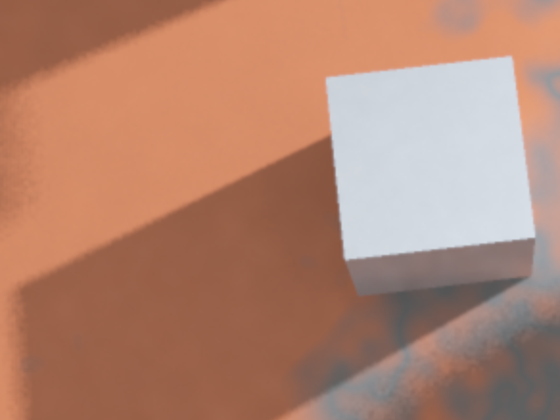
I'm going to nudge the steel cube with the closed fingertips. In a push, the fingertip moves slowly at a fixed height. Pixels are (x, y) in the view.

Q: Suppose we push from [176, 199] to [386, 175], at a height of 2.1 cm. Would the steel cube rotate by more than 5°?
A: No.
